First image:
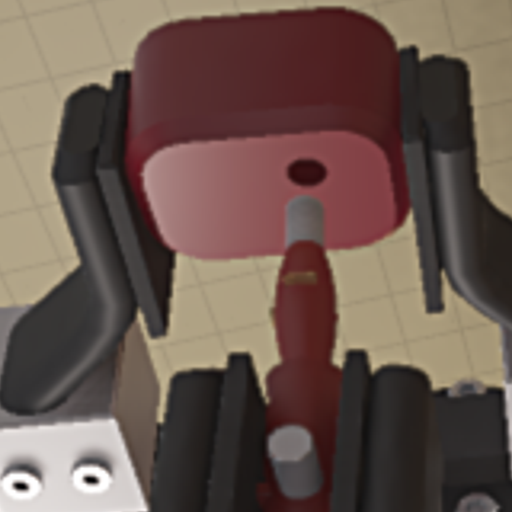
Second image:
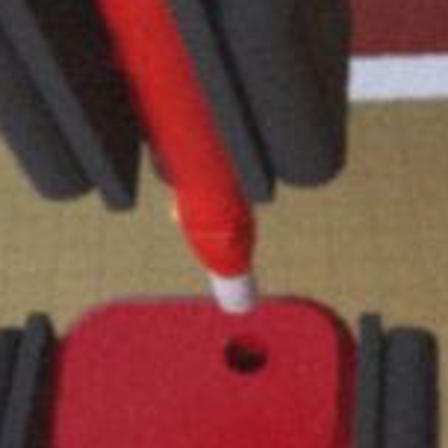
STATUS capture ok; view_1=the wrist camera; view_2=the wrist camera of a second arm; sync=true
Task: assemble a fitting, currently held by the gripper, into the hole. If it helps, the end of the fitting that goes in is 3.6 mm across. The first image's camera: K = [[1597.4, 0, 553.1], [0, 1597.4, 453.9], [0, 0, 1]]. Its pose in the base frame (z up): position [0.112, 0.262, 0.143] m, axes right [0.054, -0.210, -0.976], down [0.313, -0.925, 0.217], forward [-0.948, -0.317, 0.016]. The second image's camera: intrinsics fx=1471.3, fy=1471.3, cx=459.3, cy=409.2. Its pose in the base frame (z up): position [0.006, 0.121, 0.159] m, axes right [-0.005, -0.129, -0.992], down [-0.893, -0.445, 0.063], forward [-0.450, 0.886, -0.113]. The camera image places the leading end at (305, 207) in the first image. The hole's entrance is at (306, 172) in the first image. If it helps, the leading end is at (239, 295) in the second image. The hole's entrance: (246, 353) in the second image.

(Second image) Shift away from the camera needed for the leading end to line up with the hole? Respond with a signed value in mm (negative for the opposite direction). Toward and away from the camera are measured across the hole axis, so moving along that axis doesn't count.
-2.0
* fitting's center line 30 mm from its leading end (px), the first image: (307, 466)
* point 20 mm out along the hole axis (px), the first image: (308, 329)
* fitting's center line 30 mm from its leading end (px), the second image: (176, 71)
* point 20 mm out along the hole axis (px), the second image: (211, 232)
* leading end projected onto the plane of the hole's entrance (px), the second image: (249, 332)
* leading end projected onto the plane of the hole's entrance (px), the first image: (304, 157)
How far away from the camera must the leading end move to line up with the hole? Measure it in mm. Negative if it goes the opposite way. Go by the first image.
+2.1
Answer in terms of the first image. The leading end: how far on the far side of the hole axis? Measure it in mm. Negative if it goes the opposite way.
-2.1
